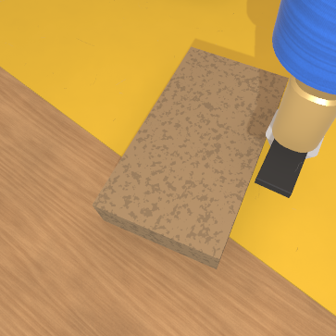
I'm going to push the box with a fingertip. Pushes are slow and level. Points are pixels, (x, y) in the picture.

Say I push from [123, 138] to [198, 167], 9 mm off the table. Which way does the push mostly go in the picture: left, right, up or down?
right

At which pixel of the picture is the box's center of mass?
[202, 144]

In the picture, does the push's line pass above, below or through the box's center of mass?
Below it

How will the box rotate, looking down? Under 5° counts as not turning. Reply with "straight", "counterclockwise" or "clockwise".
counterclockwise
